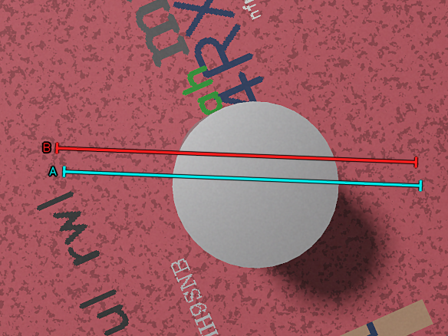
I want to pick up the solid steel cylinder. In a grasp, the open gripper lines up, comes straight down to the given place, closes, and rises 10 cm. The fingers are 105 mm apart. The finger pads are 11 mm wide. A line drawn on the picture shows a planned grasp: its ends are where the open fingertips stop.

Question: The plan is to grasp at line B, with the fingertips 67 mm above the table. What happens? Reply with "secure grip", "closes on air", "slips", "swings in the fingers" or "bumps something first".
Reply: secure grip
